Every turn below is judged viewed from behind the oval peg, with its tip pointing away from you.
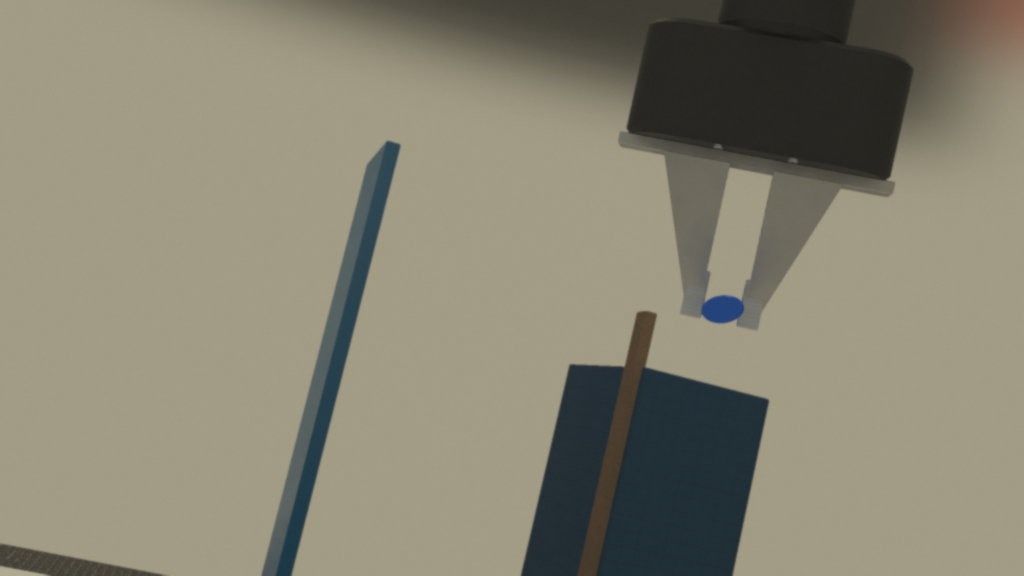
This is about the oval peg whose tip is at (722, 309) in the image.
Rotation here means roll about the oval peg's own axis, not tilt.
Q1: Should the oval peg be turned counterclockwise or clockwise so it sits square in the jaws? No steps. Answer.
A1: Counterclockwise
